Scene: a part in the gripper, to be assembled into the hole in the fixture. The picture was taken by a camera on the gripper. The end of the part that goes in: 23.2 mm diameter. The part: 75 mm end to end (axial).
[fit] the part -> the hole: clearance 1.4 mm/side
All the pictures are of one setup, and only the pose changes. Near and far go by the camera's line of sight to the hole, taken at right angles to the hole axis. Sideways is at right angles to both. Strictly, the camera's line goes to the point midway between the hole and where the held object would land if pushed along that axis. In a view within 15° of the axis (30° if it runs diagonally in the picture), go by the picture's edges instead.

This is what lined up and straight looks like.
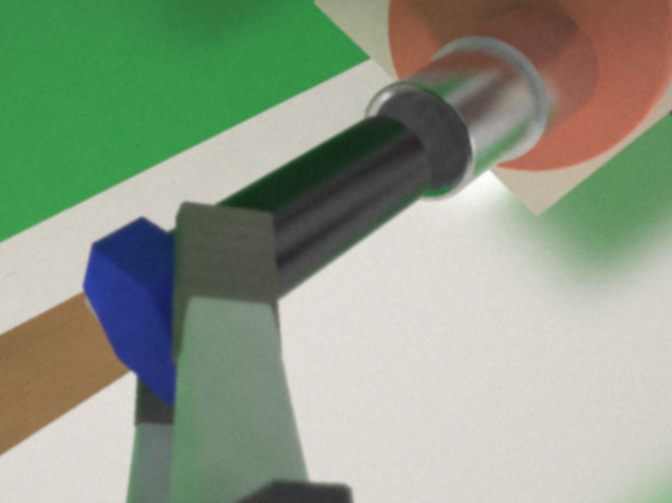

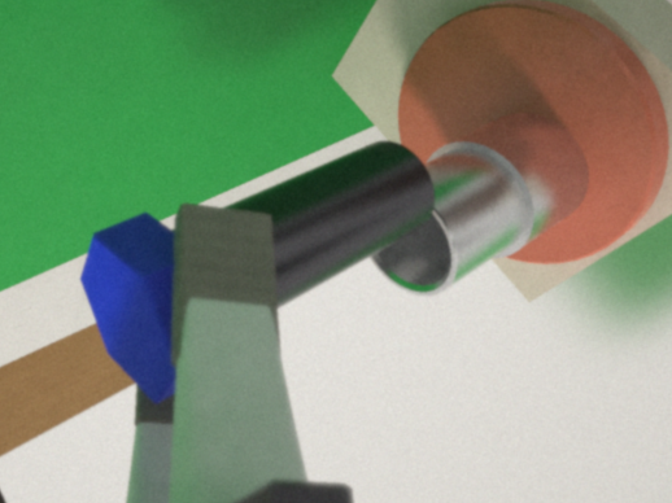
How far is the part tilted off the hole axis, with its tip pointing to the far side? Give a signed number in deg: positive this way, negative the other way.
3
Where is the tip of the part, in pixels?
(392, 187)
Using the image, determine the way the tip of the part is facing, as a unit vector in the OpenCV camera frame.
[0.79, -0.33, 0.52]
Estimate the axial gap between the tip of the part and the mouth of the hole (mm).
8.4 mm

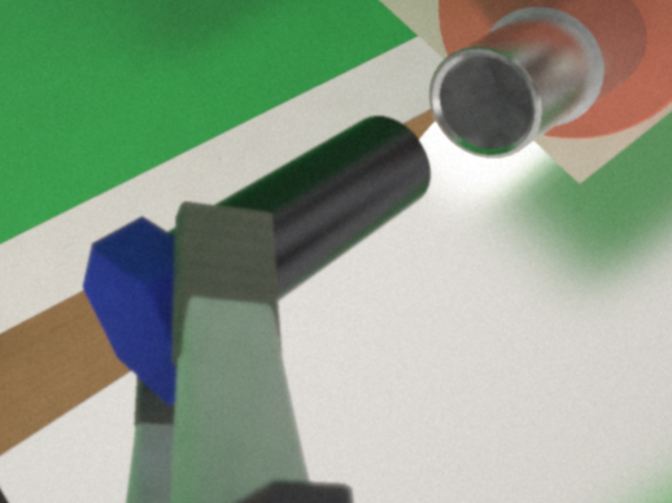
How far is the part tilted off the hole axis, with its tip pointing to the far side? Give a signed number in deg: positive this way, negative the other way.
0
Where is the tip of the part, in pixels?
(387, 161)
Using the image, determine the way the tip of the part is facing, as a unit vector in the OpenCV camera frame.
[0.75, -0.42, 0.50]
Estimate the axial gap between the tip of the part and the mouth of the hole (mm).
38.5 mm

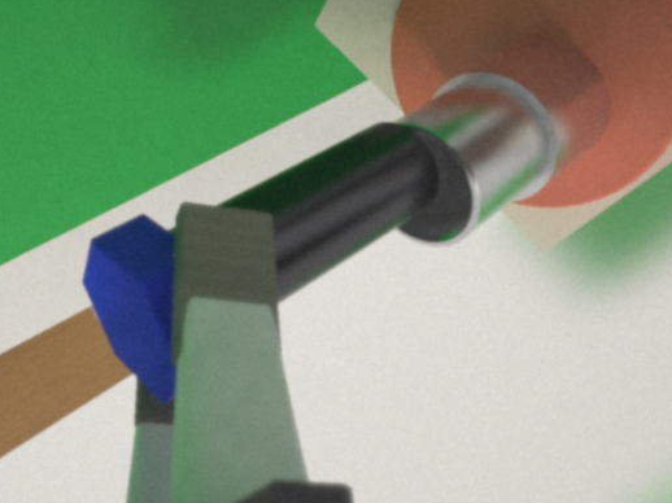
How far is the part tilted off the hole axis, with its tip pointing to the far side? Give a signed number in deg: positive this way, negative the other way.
-1
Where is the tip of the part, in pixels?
(395, 168)
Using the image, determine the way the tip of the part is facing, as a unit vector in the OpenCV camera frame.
[0.78, -0.39, 0.48]
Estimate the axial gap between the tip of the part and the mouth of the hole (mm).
0.6 mm

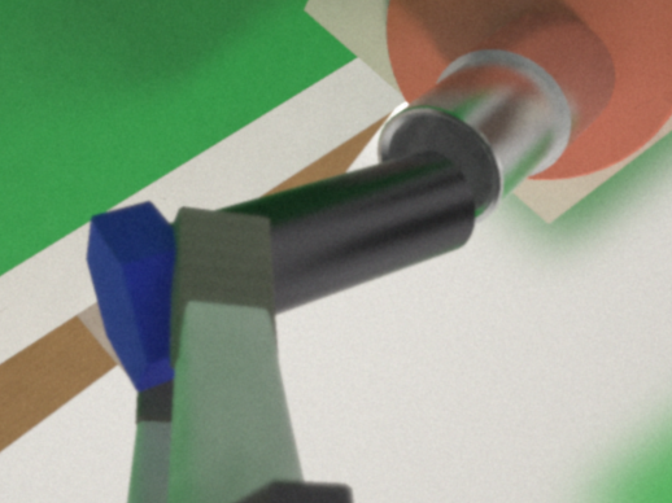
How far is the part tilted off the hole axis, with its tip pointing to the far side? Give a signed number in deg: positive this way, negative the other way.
-5
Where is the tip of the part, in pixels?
(434, 201)
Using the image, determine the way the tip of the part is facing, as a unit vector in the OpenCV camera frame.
[0.90, -0.25, 0.36]
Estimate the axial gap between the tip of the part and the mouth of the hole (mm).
8.0 mm

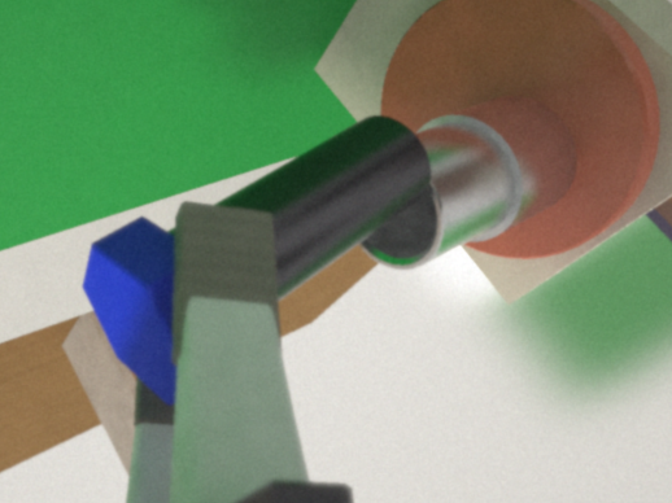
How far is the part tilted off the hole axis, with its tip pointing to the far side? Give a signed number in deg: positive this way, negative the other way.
-3
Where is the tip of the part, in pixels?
(387, 161)
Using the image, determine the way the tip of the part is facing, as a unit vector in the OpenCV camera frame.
[0.75, -0.42, 0.50]
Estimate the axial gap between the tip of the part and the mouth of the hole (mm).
2.0 mm

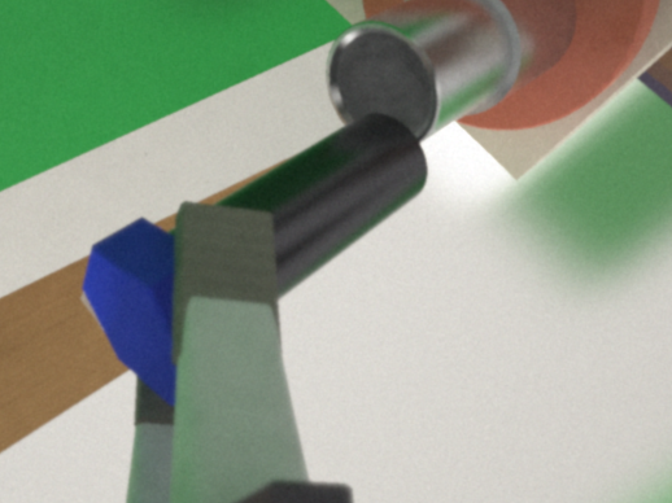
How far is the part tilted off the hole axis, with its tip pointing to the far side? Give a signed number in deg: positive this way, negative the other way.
0
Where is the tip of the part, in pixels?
(384, 158)
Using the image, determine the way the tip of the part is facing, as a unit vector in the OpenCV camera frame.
[0.74, -0.43, 0.51]
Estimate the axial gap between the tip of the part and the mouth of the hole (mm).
1.8 mm
